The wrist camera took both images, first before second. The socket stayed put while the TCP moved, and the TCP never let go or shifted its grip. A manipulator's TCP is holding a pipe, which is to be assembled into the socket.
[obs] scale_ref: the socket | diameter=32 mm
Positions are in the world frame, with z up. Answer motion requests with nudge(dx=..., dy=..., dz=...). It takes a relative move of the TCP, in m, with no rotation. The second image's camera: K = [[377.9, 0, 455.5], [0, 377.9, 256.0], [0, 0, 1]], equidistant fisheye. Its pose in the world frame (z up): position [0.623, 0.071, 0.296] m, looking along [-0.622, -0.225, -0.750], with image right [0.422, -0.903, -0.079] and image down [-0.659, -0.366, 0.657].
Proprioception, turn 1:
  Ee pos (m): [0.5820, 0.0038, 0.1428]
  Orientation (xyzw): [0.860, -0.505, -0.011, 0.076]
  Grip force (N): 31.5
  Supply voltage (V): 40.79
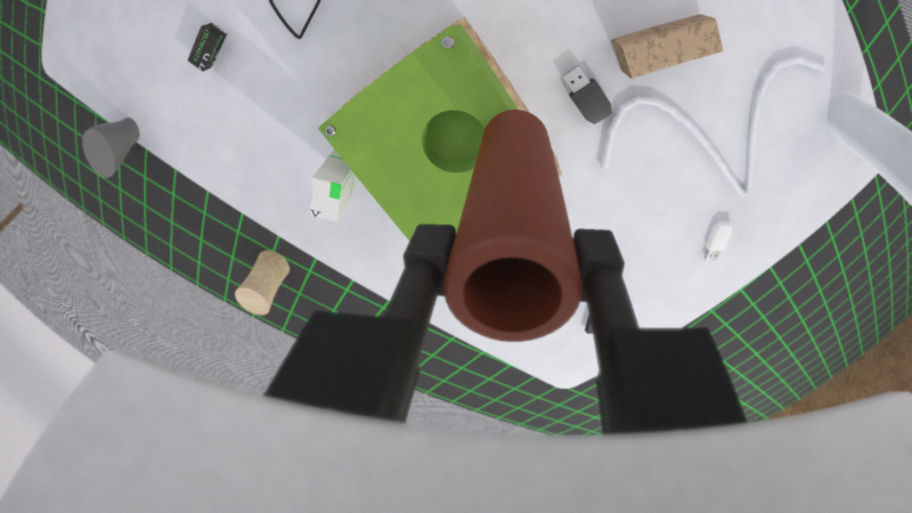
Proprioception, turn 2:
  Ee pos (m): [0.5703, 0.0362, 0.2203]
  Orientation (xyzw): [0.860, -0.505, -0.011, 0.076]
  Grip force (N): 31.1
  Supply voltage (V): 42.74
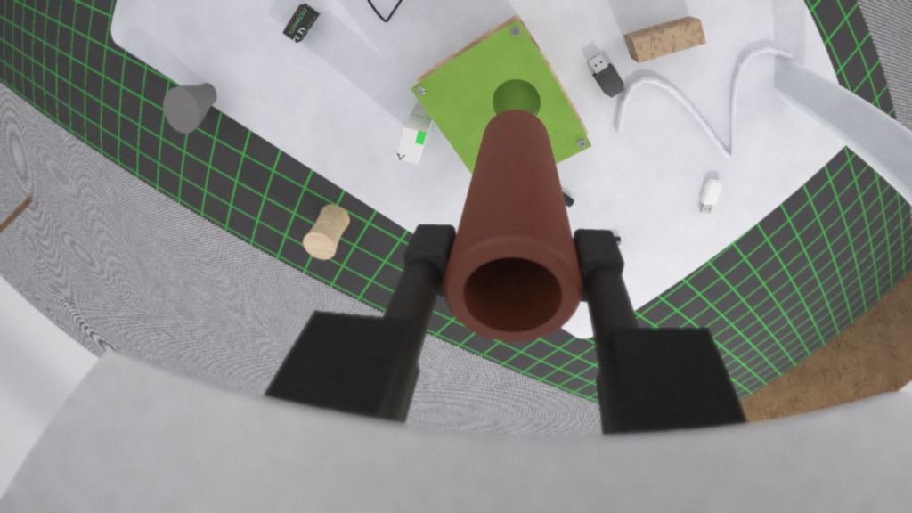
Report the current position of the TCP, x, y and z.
[0.5703, 0.0362, 0.2203]
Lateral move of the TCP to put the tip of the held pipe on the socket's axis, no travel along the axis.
nudge(dx=-0.0002, dy=-0.0005, dz=0.0001)
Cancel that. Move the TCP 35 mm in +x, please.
nudge(dx=0.0350, dy=0.0000, dz=0.0000)
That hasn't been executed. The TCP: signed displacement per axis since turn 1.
[-0.0117, 0.0324, 0.0775]
